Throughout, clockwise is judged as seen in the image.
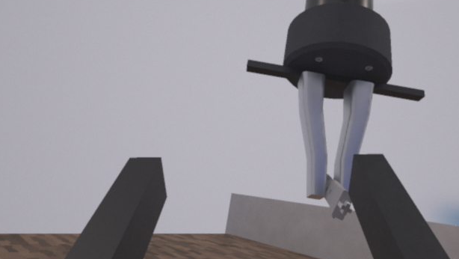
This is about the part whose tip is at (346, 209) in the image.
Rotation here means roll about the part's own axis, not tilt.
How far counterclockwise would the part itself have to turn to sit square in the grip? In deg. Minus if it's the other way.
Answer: 18

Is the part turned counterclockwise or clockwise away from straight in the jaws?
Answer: Clockwise
